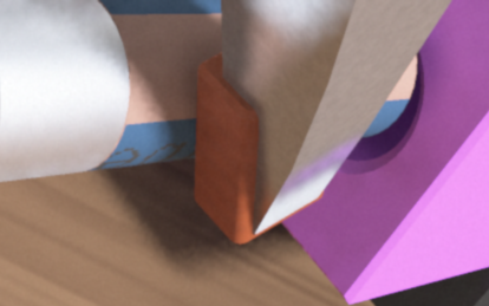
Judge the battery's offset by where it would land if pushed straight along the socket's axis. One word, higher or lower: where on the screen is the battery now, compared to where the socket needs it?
higher

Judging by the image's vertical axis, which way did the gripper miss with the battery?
Up

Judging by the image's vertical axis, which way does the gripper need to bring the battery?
Down

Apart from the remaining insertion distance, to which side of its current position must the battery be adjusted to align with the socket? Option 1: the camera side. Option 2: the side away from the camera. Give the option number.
2

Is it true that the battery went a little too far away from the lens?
No
